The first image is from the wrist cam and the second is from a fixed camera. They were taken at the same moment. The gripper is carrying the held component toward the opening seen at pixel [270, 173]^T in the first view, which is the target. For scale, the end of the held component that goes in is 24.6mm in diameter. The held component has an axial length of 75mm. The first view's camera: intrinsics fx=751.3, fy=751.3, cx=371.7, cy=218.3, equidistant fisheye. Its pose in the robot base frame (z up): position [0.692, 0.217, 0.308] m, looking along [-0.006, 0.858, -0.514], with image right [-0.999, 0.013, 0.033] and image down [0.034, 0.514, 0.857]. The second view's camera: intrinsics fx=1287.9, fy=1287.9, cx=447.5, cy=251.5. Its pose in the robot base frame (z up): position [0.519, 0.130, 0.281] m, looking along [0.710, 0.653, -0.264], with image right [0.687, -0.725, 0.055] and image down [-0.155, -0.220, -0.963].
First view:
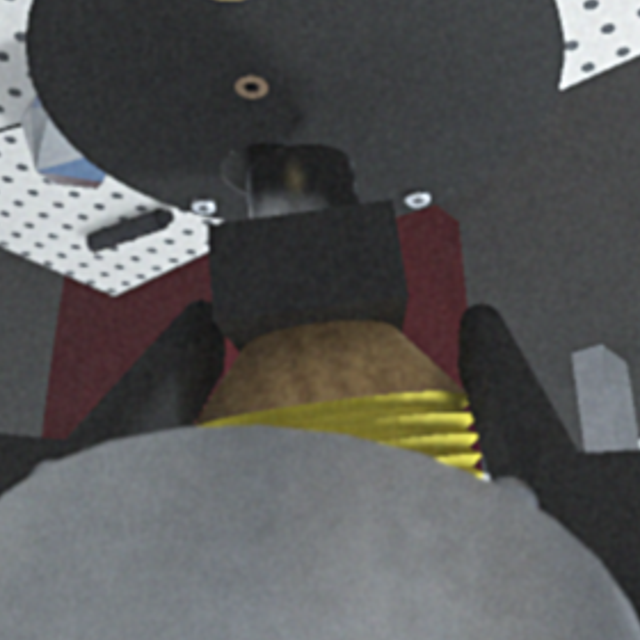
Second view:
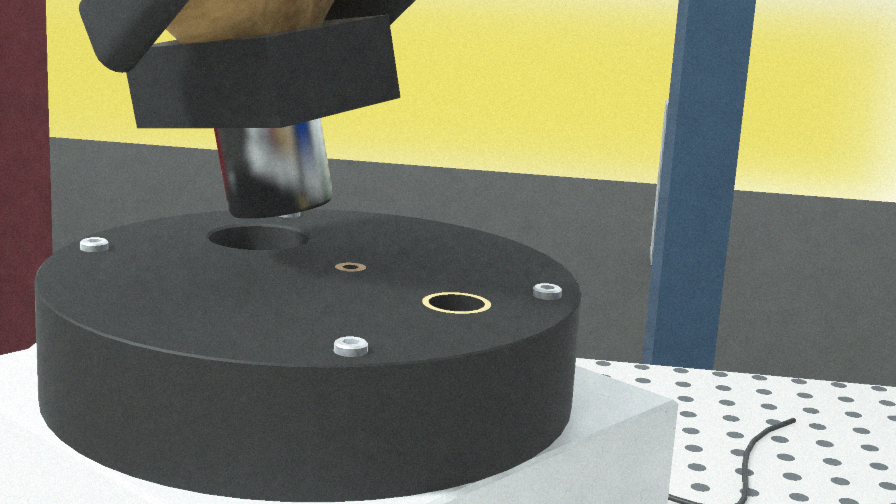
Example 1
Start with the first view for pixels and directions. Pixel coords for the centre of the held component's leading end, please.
(299, 168)
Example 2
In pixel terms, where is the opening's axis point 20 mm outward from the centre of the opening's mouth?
(267, 239)
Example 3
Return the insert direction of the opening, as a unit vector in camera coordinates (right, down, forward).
[-0.03, -0.86, 0.51]
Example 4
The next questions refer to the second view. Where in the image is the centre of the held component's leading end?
(281, 206)
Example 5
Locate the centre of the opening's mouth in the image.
(259, 236)
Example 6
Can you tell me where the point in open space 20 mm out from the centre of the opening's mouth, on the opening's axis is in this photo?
(260, 158)
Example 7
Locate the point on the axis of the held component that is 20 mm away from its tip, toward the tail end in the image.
(267, 122)
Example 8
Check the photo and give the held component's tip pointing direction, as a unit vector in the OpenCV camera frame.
[0.14, 0.96, 0.23]
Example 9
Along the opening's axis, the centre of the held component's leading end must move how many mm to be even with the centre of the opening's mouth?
13 mm
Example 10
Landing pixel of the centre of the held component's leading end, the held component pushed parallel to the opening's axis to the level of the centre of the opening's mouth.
(280, 260)
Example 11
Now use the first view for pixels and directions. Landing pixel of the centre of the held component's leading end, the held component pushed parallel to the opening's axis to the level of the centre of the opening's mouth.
(300, 122)
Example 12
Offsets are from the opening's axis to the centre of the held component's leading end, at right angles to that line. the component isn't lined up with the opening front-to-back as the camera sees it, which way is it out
forward, toward the camera
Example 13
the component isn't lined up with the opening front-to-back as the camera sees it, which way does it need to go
back, away from the camera
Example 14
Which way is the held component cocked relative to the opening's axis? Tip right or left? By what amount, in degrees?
Left, 7°
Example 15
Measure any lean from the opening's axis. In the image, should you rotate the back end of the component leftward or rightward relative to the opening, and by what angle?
Leftward, 7°
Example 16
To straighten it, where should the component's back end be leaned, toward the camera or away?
It should be leaned toward the camera.
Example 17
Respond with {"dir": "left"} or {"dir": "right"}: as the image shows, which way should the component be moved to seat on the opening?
{"dir": "left"}
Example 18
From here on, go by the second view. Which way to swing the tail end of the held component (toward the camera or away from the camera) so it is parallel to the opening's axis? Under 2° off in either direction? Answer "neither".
Toward
